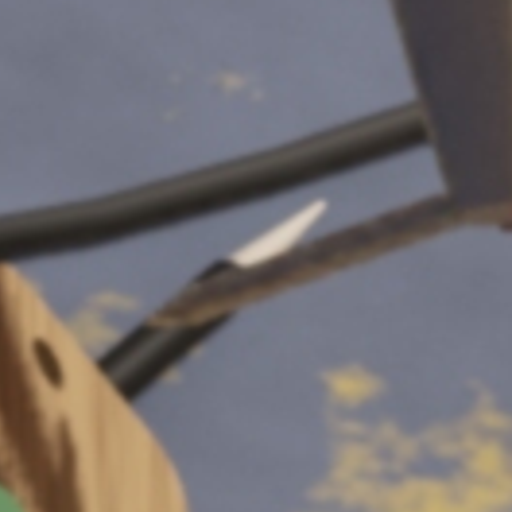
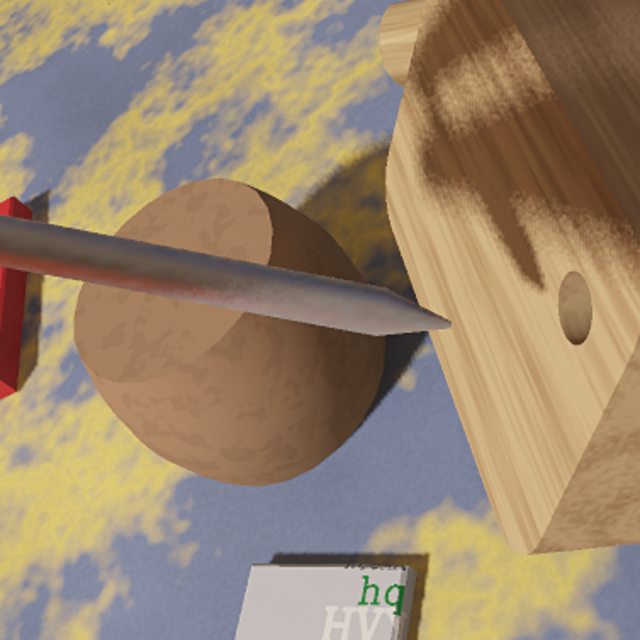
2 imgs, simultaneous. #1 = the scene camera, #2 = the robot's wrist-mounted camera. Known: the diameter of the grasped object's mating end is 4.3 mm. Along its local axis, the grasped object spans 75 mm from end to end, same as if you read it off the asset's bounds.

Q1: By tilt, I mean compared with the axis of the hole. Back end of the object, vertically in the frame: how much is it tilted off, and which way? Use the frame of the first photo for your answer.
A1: 4°, down
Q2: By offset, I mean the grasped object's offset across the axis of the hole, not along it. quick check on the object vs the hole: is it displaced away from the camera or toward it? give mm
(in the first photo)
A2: away from the camera, 1.0 mm
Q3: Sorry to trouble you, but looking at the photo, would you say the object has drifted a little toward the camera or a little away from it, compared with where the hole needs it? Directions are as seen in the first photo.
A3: away
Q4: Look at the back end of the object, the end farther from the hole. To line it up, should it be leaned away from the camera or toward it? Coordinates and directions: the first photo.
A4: Away
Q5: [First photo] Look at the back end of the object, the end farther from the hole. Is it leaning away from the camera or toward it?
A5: Toward it
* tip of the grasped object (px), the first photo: (144, 323)
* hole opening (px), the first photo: (48, 363)
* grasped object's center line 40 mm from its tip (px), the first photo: (444, 212)
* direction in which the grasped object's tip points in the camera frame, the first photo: [-0.66, 0.27, 0.70]
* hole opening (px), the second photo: (574, 308)
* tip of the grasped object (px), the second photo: (450, 324)
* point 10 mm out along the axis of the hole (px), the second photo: (472, 312)
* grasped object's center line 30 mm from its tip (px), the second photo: (115, 261)
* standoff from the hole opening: 12.1 mm
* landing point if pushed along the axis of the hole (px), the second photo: (574, 319)
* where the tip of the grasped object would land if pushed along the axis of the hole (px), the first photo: (52, 365)
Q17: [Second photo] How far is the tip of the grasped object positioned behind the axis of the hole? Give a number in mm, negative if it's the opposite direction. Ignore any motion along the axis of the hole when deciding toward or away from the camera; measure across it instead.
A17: 0.3
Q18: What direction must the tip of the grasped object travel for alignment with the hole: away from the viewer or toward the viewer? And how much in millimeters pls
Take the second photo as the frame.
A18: toward, 0.3 mm
